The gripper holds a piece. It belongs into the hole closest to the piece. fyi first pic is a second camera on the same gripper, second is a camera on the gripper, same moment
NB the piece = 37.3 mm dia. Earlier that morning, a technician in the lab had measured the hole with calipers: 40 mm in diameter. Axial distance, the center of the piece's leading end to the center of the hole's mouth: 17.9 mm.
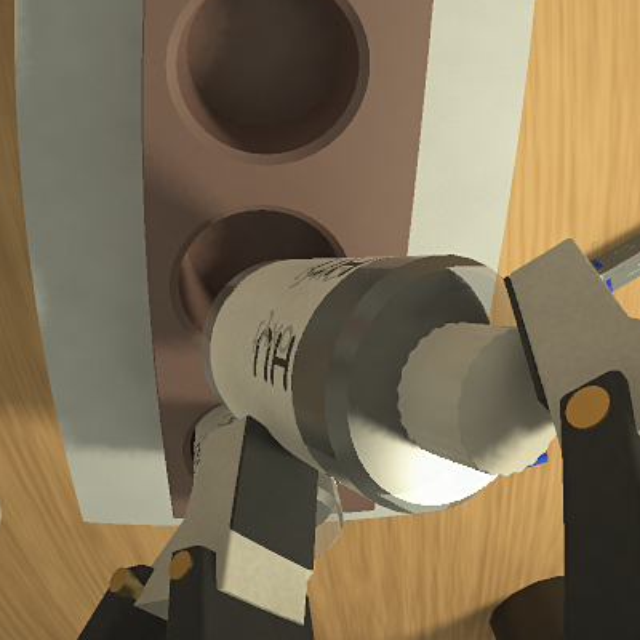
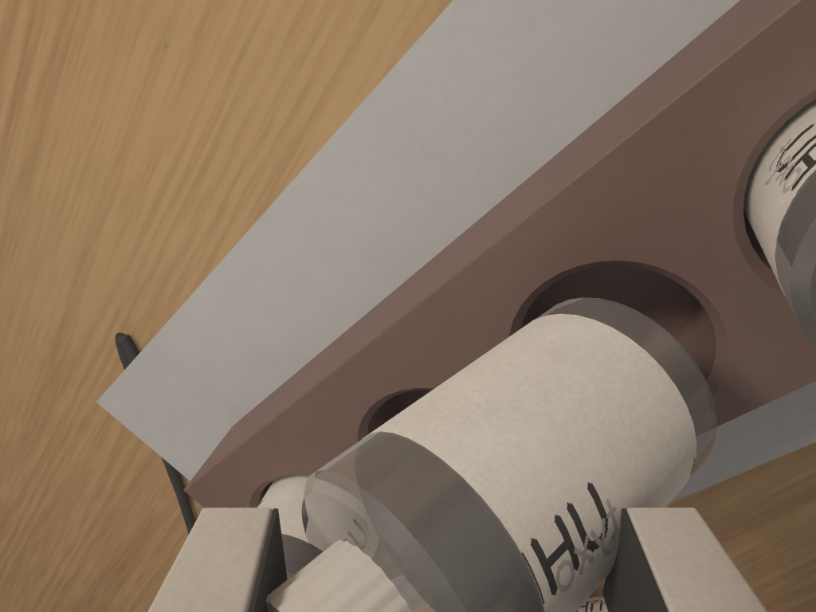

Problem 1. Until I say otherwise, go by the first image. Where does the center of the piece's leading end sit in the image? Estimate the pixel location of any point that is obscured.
[281, 345]
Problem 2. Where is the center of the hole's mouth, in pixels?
[261, 290]
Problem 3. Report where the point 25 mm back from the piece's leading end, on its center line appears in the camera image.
[335, 360]
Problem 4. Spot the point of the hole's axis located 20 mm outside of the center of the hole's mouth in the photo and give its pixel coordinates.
[266, 335]
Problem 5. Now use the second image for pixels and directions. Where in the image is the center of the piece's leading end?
[618, 386]
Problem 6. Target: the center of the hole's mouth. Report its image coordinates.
[612, 355]
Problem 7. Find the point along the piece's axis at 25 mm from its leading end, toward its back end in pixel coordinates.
[534, 460]
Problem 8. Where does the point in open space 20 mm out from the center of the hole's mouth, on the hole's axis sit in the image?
[613, 414]
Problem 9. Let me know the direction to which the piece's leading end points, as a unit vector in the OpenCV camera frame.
[0.73, -0.42, 0.54]
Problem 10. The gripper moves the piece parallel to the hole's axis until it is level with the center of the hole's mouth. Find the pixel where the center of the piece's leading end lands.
[617, 334]
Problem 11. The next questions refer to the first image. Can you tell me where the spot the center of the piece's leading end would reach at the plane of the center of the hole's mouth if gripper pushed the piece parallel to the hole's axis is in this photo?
[275, 304]
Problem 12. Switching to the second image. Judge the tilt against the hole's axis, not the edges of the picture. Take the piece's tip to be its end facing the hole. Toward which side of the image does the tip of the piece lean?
Right
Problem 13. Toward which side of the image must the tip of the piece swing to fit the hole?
Left
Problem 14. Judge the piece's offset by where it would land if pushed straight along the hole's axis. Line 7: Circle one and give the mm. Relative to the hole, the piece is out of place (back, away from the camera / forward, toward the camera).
Forward, toward the camera, 5.1 mm
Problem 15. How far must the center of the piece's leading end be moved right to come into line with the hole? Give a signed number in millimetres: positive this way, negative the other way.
-1.0
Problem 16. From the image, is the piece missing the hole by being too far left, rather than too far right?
No
